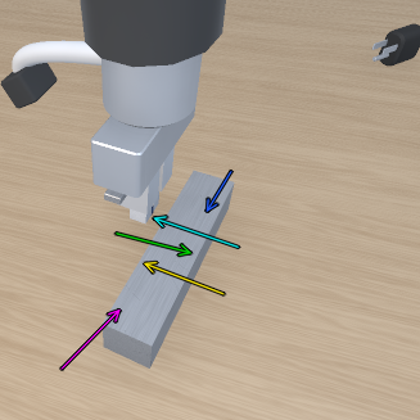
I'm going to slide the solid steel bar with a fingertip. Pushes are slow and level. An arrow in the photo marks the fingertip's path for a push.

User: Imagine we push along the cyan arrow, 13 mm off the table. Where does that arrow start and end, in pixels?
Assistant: From (238, 247) to (154, 218)

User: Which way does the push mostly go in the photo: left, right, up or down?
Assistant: left

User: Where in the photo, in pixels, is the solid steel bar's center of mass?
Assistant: (174, 258)

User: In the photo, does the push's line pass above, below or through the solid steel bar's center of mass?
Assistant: Above it

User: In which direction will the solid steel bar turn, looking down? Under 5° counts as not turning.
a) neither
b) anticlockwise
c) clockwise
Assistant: b
